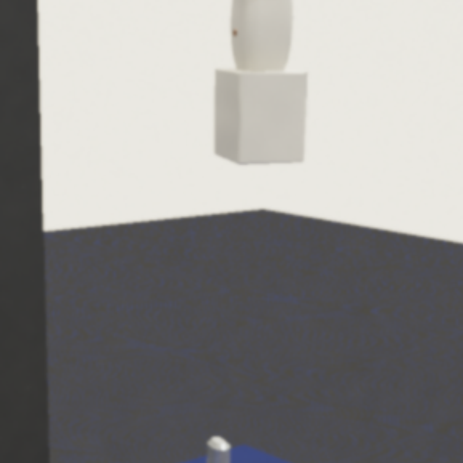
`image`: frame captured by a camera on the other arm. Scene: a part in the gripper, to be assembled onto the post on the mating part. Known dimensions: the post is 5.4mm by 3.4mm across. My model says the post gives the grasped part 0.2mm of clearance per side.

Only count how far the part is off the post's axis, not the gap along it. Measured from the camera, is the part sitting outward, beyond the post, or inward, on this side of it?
Outward

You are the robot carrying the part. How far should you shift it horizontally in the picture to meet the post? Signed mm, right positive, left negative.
-5.2 mm

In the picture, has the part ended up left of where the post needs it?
No

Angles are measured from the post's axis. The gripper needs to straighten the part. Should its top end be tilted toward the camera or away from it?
away

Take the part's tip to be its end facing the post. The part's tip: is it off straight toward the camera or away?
Away, by 2°.

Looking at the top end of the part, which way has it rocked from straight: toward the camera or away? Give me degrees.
Toward the camera, 2°
